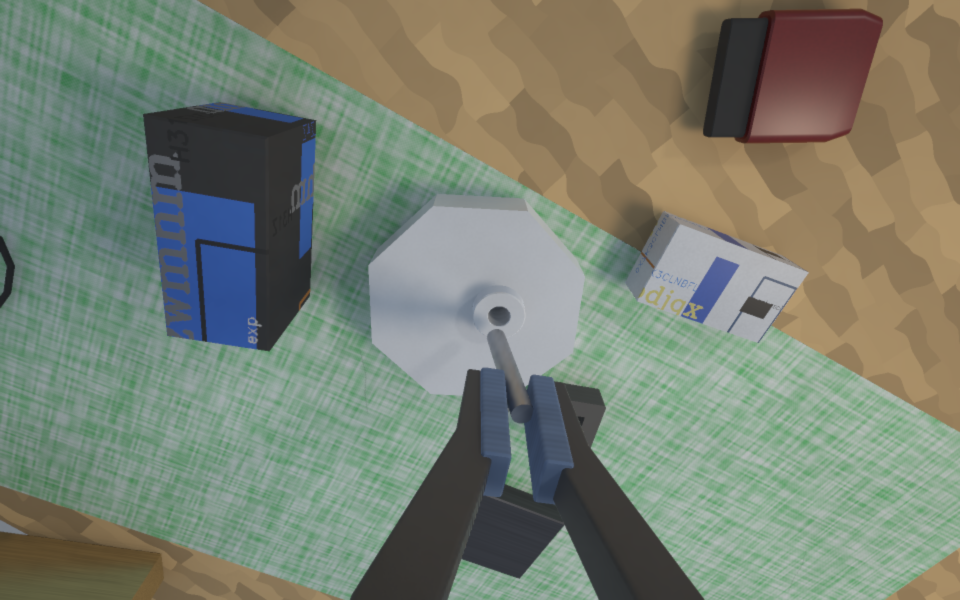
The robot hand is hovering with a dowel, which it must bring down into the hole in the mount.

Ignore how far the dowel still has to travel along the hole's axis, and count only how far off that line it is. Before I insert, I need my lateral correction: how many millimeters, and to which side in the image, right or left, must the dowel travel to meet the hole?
1.4 mm, right
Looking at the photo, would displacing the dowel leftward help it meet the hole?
No
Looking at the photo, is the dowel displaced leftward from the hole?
Yes
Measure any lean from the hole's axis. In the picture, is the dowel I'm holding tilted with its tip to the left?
Yes
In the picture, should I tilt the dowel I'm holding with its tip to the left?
No
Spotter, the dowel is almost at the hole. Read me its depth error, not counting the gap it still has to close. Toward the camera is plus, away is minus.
-3.6 mm
